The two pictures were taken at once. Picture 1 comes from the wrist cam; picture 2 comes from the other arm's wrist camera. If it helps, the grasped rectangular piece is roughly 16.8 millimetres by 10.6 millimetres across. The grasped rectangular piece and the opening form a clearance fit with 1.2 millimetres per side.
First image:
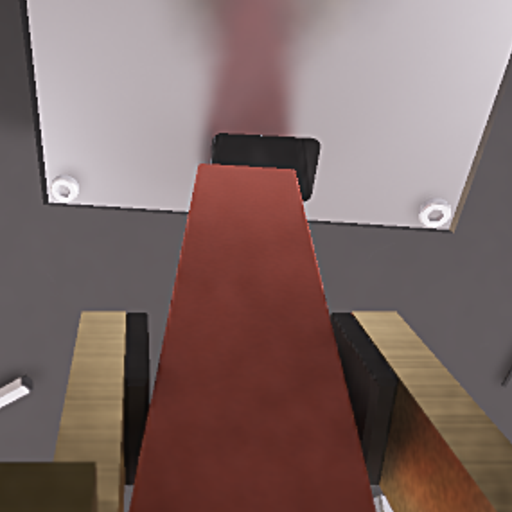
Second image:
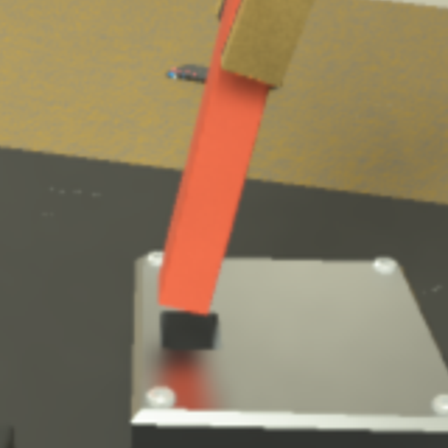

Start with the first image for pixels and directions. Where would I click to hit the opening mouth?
(262, 168)

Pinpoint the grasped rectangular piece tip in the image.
(243, 195)

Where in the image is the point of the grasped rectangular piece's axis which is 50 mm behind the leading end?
(244, 346)

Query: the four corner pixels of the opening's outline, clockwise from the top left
(212, 132), (322, 138), (310, 202), (208, 196)

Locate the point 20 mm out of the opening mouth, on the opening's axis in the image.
(263, 228)

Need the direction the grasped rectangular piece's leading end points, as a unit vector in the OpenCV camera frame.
[0.14, -0.48, 0.87]

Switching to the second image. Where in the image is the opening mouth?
(190, 329)

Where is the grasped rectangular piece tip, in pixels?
(182, 293)

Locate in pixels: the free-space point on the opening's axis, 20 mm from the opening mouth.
(194, 241)

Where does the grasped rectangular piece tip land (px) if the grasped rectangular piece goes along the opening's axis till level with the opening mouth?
(181, 323)

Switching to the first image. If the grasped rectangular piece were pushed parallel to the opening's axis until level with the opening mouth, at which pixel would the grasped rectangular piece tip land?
(244, 176)

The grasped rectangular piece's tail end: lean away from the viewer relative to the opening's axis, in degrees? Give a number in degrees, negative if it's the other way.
-11

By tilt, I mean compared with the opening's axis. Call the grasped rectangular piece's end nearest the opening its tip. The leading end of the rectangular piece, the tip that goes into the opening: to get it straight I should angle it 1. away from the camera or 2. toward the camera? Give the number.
2

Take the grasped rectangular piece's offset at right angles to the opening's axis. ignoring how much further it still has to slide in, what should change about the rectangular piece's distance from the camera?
make it closer

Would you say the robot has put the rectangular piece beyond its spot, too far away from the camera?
Yes

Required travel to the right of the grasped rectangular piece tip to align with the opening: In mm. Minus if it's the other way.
3.3

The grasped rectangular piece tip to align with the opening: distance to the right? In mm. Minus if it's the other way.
3.3

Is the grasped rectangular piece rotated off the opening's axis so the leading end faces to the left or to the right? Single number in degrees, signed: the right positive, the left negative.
-1

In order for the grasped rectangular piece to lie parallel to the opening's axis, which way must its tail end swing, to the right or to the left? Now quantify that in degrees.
Left, 1 degree
